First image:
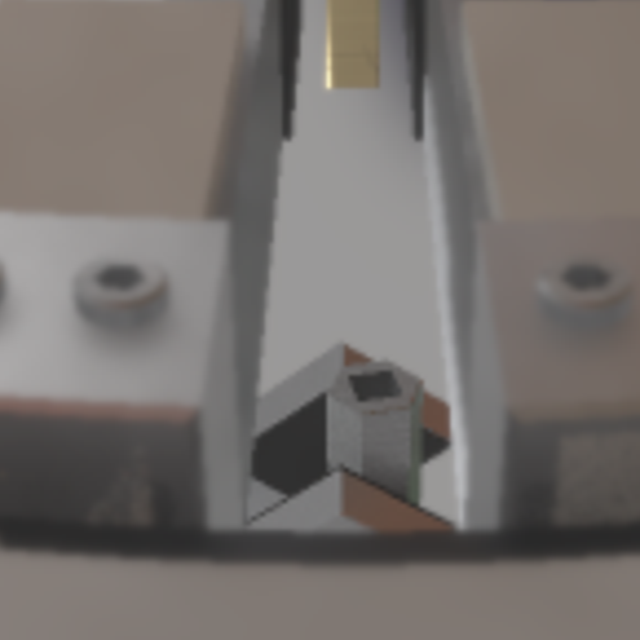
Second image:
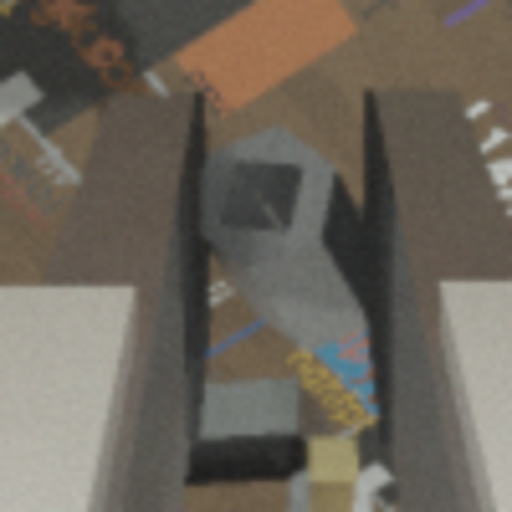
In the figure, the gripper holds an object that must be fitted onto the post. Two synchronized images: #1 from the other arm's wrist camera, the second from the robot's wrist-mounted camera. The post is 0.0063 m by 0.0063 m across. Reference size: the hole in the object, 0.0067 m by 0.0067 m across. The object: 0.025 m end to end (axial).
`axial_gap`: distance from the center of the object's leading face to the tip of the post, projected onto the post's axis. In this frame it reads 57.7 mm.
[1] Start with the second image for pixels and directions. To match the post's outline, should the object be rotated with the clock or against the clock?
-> against

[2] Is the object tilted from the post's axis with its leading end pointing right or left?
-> Right

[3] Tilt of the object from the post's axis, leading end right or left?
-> Right

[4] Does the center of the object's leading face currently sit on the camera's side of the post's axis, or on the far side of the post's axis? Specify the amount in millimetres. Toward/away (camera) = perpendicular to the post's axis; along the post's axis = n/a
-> 3 mm to the far side
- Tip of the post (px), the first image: (353, 73)
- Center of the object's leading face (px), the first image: (375, 385)
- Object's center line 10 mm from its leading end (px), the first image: (375, 437)
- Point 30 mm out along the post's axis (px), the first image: (353, 244)
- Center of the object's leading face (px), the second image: (321, 288)
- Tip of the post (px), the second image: (333, 459)
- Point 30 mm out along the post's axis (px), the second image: (338, 394)
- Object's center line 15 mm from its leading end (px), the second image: (287, 235)
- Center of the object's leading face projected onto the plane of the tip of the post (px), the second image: (315, 437)
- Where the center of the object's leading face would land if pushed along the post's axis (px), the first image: (379, 84)
